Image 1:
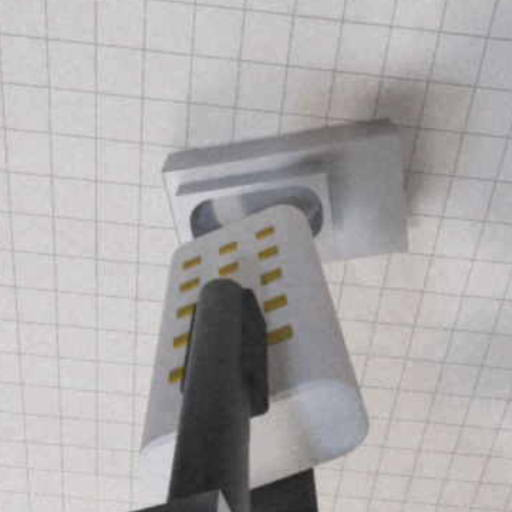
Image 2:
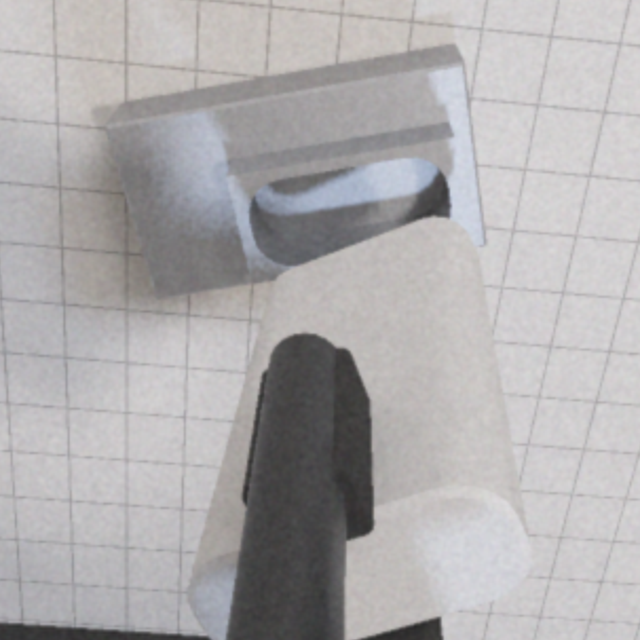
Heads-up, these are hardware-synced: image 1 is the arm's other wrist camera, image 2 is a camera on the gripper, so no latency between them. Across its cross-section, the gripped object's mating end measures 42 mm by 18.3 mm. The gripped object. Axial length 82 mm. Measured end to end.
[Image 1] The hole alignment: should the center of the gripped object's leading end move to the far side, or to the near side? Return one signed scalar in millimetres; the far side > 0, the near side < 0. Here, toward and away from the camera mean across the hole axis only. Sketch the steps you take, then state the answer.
Image 1: leading end at [241, 249], hole at [256, 221]
Image 2: leading end at [373, 282], hole at [350, 213]
Let g be the gap along the axis, d the offset away from image 1's camera, and s the offset to the right in image 1
s ≈ -4.3 mm
In image 1 it looks 8.4 mm out along the axis: 0.39 g + 0.92 d + 0.02 s = 8.4
In image 2 it looks 13.6 mm out along the axis: 0.37 g - 0.93 d - 0.07 s = 13.6
Solving: g = 28.6 mm, d = -2.9 mm
Final answer: +2.9
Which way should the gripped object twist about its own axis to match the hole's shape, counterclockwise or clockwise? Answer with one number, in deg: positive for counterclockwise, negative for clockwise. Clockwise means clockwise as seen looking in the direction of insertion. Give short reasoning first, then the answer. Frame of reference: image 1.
Across its leading end, its midline runs from [179, 275] to [304, 223]
Matched to the hole, that would run from [173, 261] to [308, 237]
So it's rolled about 14° counterclockwise
Final answer: -14
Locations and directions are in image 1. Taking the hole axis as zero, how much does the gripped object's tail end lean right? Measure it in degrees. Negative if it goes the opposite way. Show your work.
Leading end at [241, 249]
50 mm back along its center line: [246, 347]
If it were straight, that would be at [233, 347]
The difference has a component of 13.2 px right
At about 4.51 px/mm, that's 13.2 / 4.51 = 2.9 mm
Its tail end leans asin(2.9 / 50) = 3° that way, so its leading end points left
Final answer: +3
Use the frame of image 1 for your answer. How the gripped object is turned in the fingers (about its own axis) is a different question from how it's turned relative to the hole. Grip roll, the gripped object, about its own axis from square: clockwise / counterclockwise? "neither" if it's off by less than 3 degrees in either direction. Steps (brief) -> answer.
Across its leading end, its midline runs from [179, 275] to [304, 223]
Square in the fingers, that would run from [177, 270] to [306, 228]
So it's rolled about 4° counterclockwise
Final answer: Counterclockwise
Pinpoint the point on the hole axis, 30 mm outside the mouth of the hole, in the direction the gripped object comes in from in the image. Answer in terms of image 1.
[255, 261]
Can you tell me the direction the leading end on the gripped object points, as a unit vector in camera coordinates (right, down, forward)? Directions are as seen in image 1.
[-0.04, -0.44, 0.90]
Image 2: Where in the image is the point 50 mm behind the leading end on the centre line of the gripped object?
[364, 429]
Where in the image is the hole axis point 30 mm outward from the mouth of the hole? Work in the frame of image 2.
[351, 271]
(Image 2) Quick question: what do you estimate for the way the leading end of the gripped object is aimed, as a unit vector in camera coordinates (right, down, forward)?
[0.04, -0.45, 0.89]
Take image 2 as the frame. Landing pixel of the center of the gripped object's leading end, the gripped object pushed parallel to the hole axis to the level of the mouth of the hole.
[368, 226]
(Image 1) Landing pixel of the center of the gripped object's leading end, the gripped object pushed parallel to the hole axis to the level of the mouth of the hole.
[243, 212]
